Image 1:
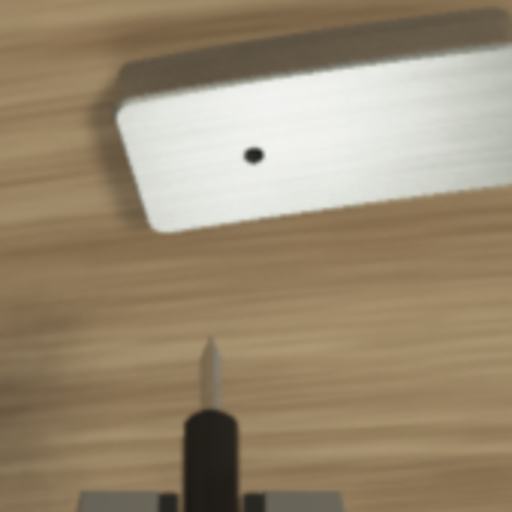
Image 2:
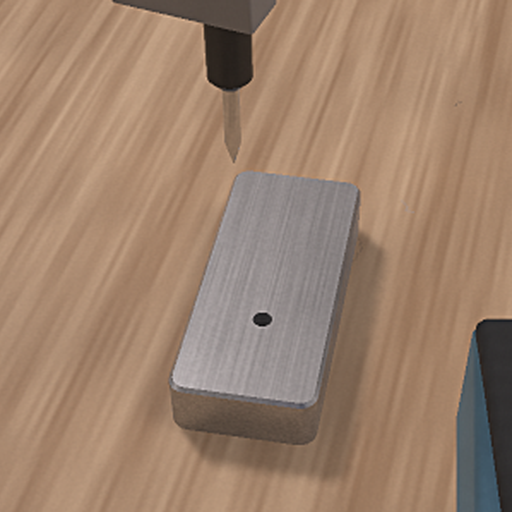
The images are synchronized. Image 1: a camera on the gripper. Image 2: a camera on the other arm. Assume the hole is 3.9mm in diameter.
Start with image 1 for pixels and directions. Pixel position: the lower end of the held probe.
(211, 336)

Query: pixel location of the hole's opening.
(253, 155)

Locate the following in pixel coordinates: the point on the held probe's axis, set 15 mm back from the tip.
(211, 418)

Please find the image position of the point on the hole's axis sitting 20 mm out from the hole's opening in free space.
(257, 233)

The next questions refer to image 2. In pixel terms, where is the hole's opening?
(262, 319)

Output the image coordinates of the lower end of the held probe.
(234, 162)

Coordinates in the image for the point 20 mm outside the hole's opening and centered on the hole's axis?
(260, 244)

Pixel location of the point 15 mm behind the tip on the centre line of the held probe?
(230, 83)

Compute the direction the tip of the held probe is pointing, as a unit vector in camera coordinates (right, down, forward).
[-0.02, 0.63, 0.77]

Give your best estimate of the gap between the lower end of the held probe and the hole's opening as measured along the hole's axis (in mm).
43.5

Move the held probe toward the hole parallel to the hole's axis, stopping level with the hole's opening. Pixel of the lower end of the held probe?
(242, 341)

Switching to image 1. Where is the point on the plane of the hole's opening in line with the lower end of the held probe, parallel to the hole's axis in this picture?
(211, 148)

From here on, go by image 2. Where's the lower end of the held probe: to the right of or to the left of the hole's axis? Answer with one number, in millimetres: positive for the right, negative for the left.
-4.1

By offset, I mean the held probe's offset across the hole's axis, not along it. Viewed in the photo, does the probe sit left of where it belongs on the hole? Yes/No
Yes

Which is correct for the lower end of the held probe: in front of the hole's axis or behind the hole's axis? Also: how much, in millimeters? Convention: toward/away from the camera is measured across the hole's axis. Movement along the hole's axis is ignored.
5.8 mm in front

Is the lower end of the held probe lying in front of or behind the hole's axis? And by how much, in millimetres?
5.8 mm in front

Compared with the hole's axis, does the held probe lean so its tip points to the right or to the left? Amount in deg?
0°

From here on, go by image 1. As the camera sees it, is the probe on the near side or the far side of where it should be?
the near side

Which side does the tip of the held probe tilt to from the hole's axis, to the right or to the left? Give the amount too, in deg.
0°

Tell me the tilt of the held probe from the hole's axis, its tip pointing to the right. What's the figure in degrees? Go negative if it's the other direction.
0
